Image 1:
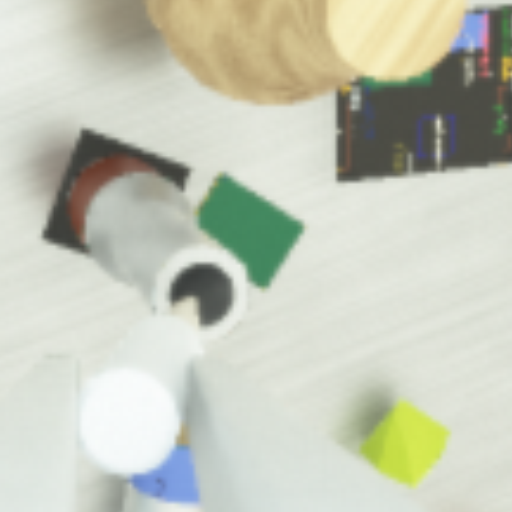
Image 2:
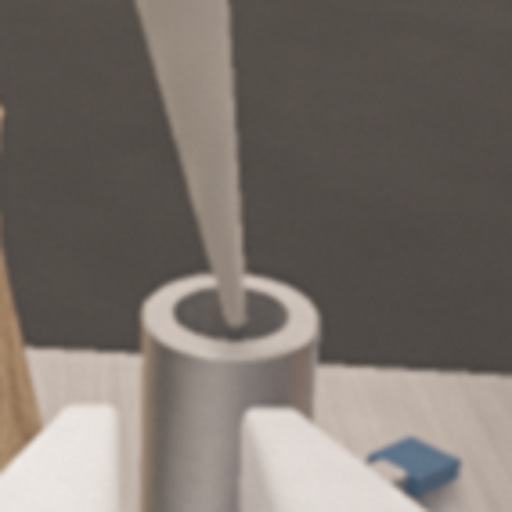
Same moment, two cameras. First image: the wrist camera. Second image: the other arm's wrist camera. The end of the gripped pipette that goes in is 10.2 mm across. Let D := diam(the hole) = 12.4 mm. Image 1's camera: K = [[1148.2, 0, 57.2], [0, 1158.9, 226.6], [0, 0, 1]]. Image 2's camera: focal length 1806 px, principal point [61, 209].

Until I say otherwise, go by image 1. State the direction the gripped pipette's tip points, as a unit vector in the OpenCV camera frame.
[0.19, -0.07, 0.98]
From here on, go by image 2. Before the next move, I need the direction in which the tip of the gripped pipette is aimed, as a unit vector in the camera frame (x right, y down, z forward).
[0.18, 0.77, 0.61]
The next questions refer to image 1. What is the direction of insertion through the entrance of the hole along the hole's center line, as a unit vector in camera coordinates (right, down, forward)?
[-0.09, -0.17, 0.98]
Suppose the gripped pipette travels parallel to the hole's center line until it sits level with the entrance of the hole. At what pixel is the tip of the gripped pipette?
[191, 301]
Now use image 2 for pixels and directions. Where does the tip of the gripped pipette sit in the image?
[236, 319]
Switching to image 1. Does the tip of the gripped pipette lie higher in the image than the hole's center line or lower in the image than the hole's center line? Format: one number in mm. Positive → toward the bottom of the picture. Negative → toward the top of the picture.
1.1
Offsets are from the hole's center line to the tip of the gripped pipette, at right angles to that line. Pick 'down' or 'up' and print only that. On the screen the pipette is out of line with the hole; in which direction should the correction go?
up
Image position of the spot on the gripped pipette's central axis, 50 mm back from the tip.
[165, 349]
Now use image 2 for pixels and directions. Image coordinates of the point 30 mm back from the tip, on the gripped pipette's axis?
[197, 87]
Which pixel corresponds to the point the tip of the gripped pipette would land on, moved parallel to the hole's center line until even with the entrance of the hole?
[236, 323]
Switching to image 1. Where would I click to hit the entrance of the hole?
[202, 295]
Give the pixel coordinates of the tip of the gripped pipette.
[191, 301]
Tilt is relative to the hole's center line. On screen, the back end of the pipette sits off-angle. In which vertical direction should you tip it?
Down
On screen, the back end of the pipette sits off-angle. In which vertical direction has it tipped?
Up
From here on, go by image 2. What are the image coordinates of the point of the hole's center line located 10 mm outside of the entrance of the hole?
[234, 227]
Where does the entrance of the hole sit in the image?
[230, 313]
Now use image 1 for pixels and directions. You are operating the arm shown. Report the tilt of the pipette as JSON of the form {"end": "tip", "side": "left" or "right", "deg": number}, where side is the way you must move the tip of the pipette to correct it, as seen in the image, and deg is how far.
{"end": "tip", "side": "left", "deg": 16}
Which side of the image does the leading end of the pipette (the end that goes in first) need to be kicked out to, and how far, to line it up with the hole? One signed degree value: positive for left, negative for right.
16°
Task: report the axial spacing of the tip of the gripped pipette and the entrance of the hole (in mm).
0.4 mm
